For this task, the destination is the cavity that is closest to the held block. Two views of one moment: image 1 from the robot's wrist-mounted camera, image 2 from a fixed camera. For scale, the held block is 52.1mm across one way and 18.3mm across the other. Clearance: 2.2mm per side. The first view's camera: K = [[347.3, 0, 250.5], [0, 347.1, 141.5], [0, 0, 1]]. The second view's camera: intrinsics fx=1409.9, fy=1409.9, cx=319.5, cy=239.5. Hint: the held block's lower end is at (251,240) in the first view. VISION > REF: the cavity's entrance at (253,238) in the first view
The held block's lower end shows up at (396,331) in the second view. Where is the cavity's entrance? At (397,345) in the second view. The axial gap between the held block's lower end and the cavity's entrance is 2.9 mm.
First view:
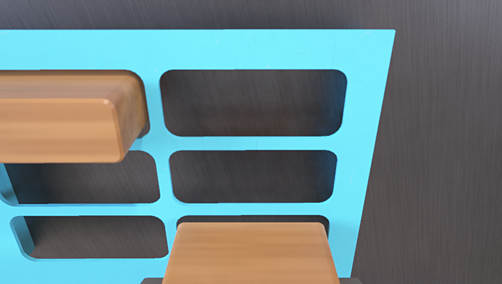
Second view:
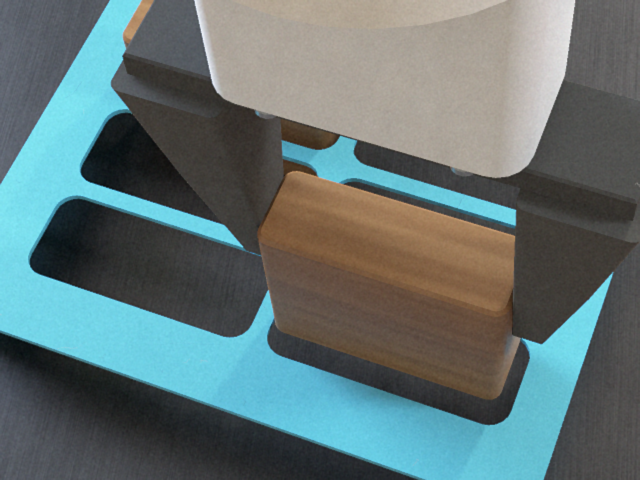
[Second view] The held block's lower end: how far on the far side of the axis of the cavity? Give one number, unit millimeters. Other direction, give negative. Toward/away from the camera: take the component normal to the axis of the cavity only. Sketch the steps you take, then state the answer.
The second view: leading end at (396,331), cavity at (397,345)
The first view: leading end at (251,240), cavity at (253,238)
Let g be the gap along the axis, d the offset away from the second view's camera, and s the offset to the right in the second view
s ≈ 0.0 mm
In the second view it looks 3.1 mm out along the axis: 0.44 g + 0.9 d = 3.1
In the first view it looks 0.6 mm out along the axis: 0.68 g - 0.69 d - 0.26 s = 0.6
Solving: g = 2.9 mm, d = 2.0 mm
So: 2.0
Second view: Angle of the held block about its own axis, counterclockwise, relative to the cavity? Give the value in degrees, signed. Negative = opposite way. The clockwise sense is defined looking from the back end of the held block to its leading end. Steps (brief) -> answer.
Across its leading end, its midline runs from (290,296) to (507,367)
Matched to the cavity, that would run from (290,296) to (507,367)
So it's rolled about 0°
So: 0
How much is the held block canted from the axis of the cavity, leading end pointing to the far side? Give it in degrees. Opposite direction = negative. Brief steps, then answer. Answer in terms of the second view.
If it were straight, the held block would be seen about 27° from end-on
It's seen about 27° from end-on
Its back end leans 27 - 27 = 0°
So: 0
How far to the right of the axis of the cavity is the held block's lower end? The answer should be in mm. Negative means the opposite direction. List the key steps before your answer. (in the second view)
Leading end at (396,331), cavity at (397,345)
Gap along the axis ≈ 2.9 mm
Pushed straight in, it lands at (396,337)
Its miss has a component of 0.2 px left
Scale that way ≈ 4.53 px/mm
Offset = 0.2 / 4.53 = 0.0 mm
So: 0.0
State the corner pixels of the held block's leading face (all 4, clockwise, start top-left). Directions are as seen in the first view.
(179,222), (322,222), (318,257), (183,257)
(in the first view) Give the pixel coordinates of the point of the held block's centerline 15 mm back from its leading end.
(251,272)
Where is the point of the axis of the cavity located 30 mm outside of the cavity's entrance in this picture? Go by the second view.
(395,279)
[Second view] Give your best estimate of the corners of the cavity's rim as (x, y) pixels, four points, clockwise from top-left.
(298,265), (536,341), (504,431), (259,349)
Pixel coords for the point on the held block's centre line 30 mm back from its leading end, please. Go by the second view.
(393,264)
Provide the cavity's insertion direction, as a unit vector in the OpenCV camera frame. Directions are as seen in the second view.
[0.06, 0.50, 0.86]
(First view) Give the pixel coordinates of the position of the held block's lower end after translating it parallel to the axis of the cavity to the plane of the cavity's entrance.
(250,235)
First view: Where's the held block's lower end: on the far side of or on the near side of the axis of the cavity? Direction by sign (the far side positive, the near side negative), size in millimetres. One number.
-1.9
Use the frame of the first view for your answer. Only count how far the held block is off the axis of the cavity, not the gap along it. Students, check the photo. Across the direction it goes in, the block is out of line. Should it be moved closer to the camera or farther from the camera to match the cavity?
Farther
